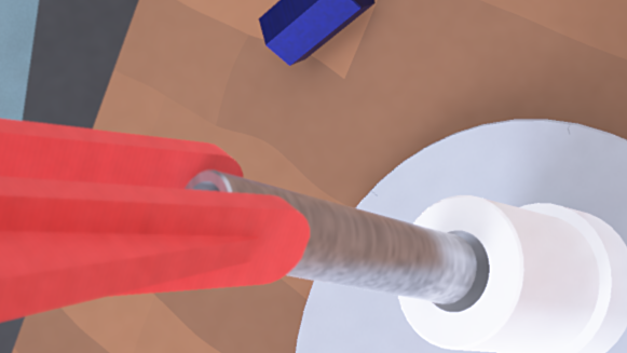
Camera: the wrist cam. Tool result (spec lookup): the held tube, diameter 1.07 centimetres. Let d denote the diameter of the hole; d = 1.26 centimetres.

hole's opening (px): [454, 271]
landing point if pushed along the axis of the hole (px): [451, 269]
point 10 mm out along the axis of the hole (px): [414, 264]
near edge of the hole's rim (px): [489, 276]
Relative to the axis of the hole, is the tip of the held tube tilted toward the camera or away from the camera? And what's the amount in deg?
toward, 1°
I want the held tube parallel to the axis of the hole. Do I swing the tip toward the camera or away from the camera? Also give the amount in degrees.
away, 1°
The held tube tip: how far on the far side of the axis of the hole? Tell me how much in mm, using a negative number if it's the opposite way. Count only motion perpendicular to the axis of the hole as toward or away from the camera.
1
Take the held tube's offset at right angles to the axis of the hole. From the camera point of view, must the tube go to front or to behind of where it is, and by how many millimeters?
To front, 1 mm
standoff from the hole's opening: 1 mm
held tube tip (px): [447, 269]
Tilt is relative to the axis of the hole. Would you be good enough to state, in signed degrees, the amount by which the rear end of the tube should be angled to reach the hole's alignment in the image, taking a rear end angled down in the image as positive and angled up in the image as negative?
+2°
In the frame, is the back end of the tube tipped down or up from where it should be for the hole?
up
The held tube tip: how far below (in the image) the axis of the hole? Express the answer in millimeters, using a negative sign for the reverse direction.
0
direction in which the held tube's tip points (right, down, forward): [0.70, 0.16, 0.70]
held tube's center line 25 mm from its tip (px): [336, 244]
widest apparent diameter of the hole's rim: 82 px
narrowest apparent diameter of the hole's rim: 67 px
